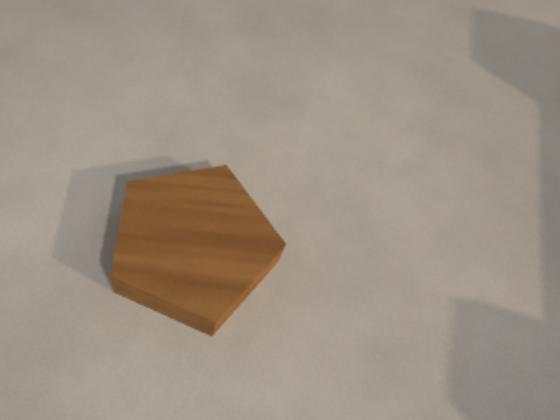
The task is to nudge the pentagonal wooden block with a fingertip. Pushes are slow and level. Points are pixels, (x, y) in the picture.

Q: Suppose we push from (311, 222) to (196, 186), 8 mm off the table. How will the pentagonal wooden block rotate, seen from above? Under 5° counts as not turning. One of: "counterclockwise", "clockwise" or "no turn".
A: counterclockwise
